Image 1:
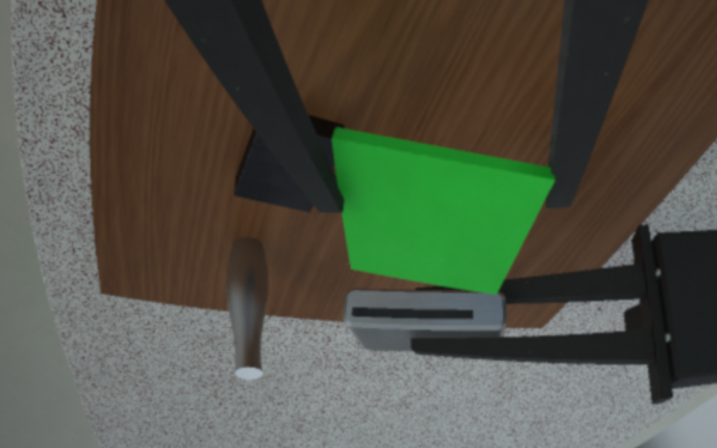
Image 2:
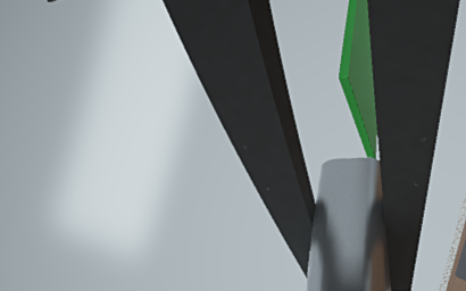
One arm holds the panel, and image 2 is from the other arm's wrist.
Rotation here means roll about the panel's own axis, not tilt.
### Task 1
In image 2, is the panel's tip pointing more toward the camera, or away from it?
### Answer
toward
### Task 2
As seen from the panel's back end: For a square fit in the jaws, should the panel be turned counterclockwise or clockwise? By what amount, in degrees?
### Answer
counterclockwise, 7°
